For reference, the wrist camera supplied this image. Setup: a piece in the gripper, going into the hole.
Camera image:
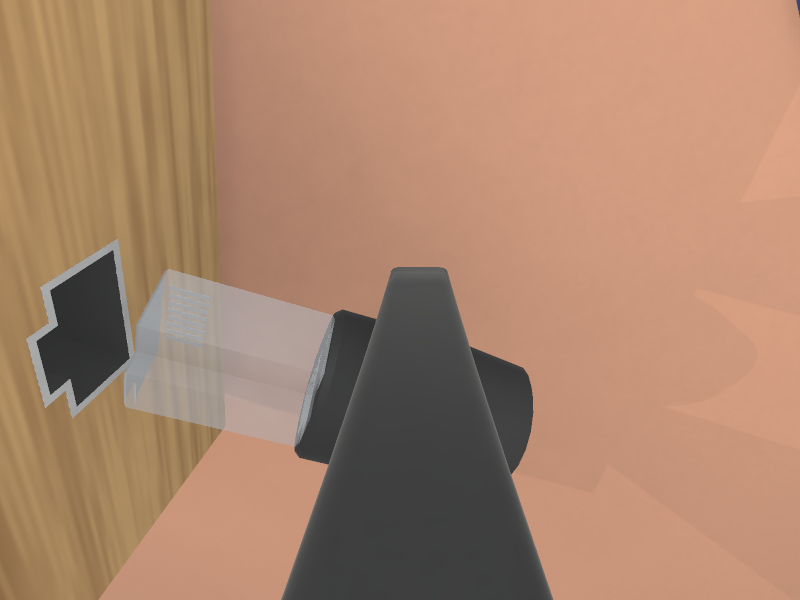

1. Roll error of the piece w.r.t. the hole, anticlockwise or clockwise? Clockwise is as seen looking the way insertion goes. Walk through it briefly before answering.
Across its leading end, its midline runs from (128, 379) to (166, 303)
Matched to the hole, that would run from (128, 372) to (165, 309)
So it's rolled about 11° anticlockwise
Answer: Anticlockwise
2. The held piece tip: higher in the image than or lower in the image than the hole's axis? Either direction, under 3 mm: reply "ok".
ok
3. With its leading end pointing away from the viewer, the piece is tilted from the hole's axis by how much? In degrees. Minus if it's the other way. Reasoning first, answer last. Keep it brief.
If it were straight, the piece would be seen about 60° from end-on
It's seen about 79° from end-on
Its back end leans 79 - 60 = 19° away from the viewer, so its leading end points toward the viewer
Answer: -19
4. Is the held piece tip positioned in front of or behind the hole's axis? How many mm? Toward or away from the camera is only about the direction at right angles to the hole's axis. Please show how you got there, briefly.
Leading end at (148, 338), hole at (94, 328)
Gap along the axis ≈ 4.5 mm
Pushed straight in, it lands at (103, 325)
Its miss has a component of 6.6 px away from the viewer
Scale that way ≈ 7.05 px/mm
Offset = 6.6 / 7.05 = 0.9 mm
Answer: Behind, 0.9 mm
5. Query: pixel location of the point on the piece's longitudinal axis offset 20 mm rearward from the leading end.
(366, 394)
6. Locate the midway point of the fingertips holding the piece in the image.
(418, 351)
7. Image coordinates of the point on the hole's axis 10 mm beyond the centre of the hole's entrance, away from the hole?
(199, 359)
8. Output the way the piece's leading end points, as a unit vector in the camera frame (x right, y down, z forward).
[-0.94, -0.28, -0.19]
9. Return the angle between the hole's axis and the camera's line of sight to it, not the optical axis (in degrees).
56°
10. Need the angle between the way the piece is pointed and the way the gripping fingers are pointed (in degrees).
89°
